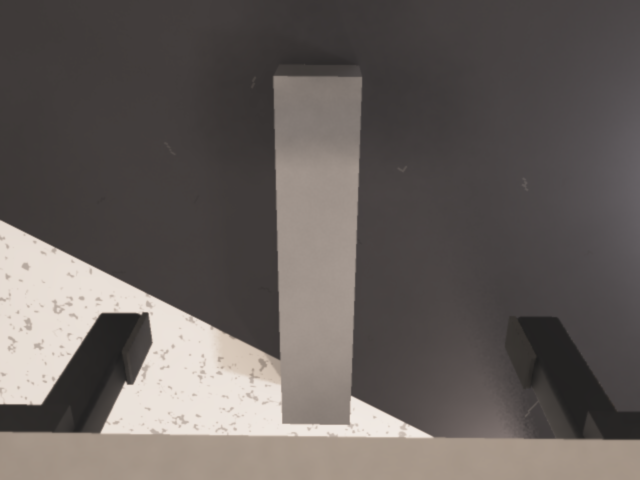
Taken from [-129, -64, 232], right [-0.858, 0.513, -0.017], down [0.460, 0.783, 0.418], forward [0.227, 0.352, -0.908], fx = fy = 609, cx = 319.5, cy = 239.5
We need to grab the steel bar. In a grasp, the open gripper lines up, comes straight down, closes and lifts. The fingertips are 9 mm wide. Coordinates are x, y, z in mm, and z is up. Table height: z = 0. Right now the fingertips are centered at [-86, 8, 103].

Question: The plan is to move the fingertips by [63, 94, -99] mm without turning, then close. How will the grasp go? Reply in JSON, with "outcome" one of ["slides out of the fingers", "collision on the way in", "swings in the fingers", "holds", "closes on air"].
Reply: {"outcome": "closes on air"}

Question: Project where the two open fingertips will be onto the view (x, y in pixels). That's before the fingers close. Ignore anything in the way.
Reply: [222, 413] and [408, 415]

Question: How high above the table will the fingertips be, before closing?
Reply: 3 mm

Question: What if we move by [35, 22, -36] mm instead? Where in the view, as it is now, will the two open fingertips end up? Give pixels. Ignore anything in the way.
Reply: [136, 359] and [406, 362]

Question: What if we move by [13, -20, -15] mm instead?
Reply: [81, 261] and [416, 264]

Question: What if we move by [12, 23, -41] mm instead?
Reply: [198, 324] and [469, 327]
